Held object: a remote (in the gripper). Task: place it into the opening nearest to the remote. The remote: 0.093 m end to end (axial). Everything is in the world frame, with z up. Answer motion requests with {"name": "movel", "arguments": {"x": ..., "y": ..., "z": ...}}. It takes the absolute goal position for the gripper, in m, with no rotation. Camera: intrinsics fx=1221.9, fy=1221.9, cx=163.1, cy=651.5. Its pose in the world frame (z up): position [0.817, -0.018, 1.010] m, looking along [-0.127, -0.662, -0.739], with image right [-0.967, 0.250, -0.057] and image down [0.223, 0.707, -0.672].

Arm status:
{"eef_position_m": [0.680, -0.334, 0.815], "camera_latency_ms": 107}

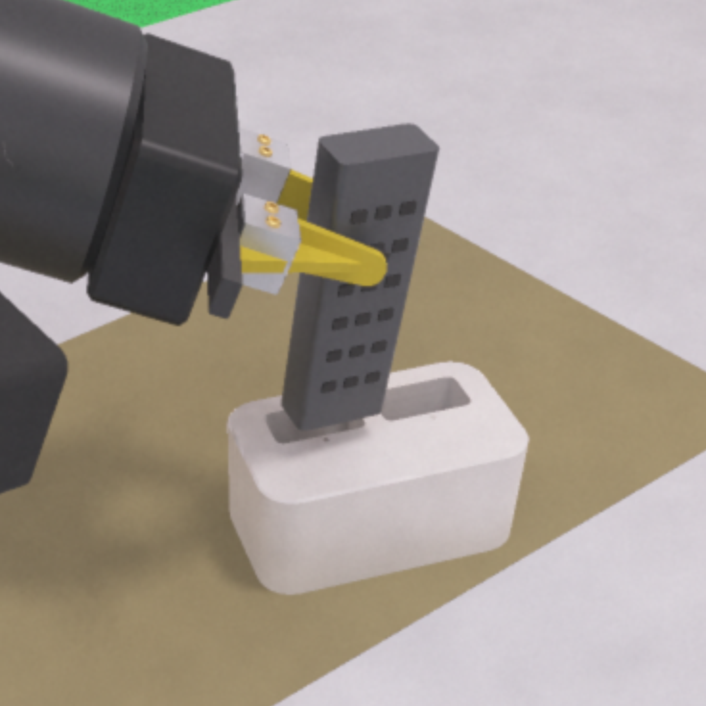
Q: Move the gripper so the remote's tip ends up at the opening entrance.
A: {"name": "movel", "arguments": {"x": 0.682, "y": -0.344, "z": 0.803}}
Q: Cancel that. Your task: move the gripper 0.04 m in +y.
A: {"name": "movel", "arguments": {"x": 0.680, "y": -0.294, "z": 0.815}}
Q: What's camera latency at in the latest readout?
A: 107 ms
